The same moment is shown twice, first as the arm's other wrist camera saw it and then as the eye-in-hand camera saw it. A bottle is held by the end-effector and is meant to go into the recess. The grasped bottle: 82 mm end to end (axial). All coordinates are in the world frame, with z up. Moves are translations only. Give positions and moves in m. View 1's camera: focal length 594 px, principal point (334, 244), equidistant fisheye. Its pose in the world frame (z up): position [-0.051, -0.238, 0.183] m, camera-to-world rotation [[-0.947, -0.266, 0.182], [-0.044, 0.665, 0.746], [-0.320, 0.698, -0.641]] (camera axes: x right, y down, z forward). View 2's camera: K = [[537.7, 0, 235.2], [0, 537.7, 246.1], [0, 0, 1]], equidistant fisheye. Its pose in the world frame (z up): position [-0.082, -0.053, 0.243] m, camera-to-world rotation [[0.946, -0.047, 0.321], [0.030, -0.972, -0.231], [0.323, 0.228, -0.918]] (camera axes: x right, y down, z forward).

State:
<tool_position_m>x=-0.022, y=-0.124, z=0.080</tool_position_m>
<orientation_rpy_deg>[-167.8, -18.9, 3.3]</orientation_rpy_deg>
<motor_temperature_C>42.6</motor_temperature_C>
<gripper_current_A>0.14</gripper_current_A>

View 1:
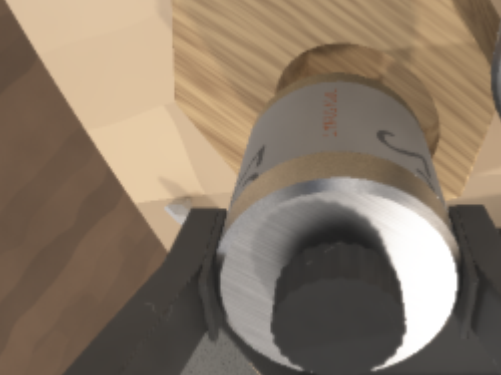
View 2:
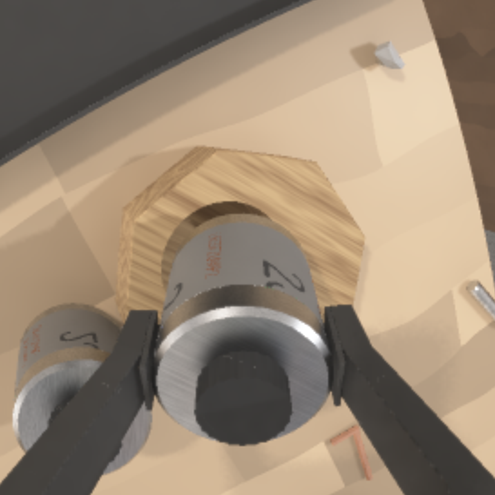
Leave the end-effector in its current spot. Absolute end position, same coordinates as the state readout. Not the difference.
x=-0.022, y=-0.124, z=0.080
